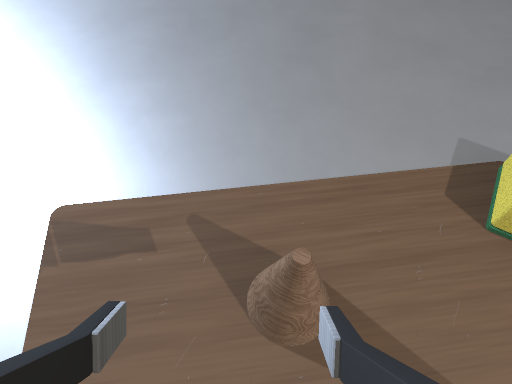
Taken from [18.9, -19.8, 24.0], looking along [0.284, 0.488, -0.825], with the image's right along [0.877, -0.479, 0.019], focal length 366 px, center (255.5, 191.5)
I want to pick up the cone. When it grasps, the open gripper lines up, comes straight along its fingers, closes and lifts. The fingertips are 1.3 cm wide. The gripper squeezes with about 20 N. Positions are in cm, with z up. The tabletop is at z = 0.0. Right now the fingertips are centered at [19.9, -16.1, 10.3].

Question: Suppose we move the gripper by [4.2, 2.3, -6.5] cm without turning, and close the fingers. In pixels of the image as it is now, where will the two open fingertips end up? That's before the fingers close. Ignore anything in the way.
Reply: [216, 278] and [338, 281]

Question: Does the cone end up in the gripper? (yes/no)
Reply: yes

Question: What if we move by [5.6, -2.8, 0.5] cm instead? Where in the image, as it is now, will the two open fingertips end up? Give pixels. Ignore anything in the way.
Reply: [298, 308] and [491, 313]

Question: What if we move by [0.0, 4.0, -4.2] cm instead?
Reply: [125, 269] and [261, 272]
